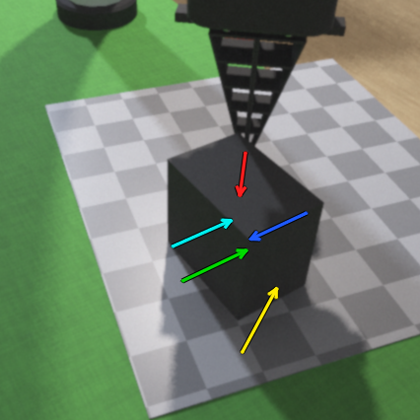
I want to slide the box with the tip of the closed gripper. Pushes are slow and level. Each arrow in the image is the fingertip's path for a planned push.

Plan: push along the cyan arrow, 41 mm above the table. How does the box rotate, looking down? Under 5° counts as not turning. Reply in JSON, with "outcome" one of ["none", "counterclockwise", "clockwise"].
{"outcome": "none"}
